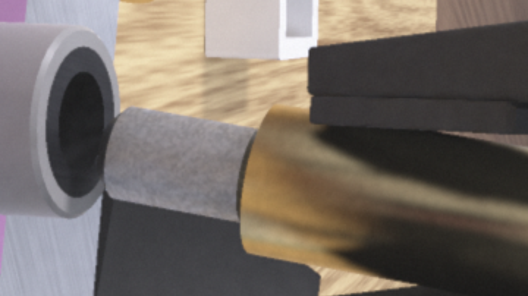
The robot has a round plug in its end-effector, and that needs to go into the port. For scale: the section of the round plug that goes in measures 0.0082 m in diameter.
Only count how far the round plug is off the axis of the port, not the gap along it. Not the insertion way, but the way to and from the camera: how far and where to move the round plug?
3.0 mm closer to the camera
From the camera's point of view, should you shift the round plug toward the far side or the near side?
The near side
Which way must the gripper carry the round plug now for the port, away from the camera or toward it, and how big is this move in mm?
Toward the camera, 3.0 mm.
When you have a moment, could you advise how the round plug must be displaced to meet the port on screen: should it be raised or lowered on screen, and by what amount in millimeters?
Raised, 2.3 mm
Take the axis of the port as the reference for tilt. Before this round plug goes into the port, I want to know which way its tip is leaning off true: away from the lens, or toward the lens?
Toward the lens
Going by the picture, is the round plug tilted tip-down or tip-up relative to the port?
tip-up
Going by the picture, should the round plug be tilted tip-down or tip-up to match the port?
tip-down
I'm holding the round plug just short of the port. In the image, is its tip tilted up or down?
Up
